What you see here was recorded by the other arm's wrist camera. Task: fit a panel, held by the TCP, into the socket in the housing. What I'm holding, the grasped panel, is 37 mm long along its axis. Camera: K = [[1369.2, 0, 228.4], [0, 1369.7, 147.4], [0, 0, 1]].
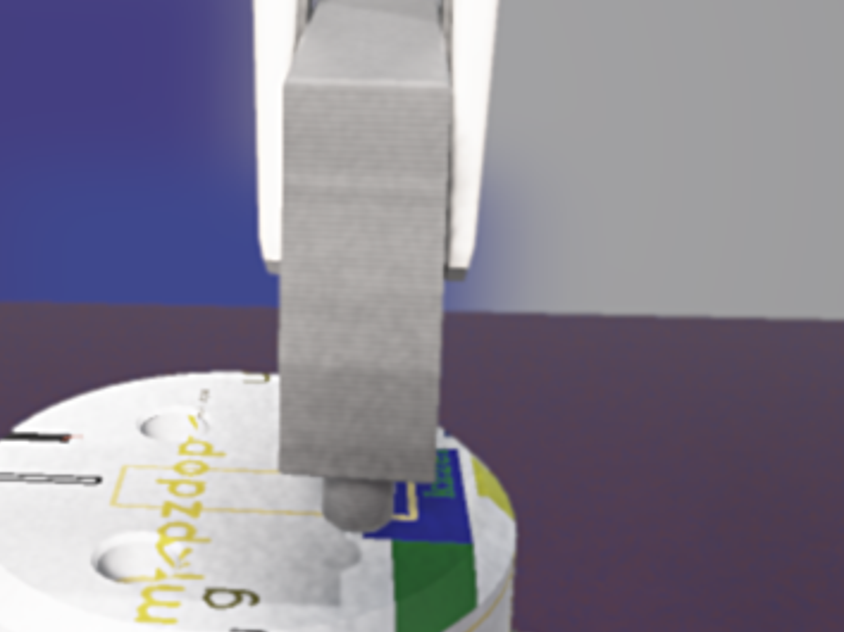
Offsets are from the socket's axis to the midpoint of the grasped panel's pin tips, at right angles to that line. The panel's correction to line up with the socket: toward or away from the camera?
Toward
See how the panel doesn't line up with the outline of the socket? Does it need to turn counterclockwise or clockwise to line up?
counterclockwise
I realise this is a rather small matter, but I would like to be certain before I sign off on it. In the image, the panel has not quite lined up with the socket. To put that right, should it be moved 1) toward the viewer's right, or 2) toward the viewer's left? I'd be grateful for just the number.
2
